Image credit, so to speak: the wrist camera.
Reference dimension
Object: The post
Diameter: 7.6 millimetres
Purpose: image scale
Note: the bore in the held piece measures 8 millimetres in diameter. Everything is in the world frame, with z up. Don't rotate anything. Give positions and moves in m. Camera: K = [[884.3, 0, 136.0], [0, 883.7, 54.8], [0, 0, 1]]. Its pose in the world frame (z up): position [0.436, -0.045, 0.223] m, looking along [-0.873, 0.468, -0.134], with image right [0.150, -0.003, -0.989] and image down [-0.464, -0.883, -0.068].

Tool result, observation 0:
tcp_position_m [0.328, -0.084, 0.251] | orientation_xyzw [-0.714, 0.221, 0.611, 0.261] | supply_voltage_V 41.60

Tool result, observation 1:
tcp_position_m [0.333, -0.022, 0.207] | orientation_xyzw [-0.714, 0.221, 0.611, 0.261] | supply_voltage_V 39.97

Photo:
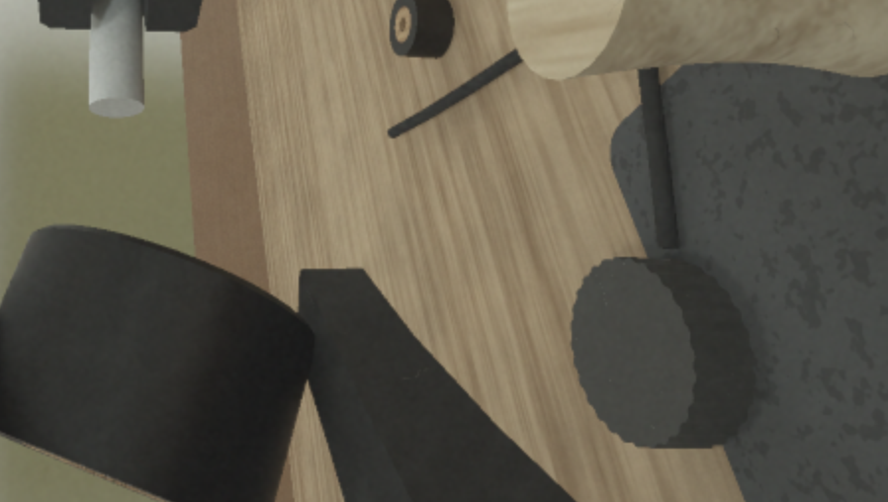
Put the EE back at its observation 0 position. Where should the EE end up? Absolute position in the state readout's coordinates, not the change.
[0.328, -0.084, 0.251]
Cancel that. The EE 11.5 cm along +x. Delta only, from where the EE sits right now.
[0.115, 0.000, 0.000]
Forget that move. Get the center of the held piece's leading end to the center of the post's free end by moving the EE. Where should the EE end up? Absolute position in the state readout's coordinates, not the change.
[0.324, 0.004, 0.212]
